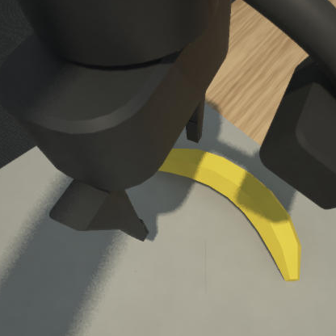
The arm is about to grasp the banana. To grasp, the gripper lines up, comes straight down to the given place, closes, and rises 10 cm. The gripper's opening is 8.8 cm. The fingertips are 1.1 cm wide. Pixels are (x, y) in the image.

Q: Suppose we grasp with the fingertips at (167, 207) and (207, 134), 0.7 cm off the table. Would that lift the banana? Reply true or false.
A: true
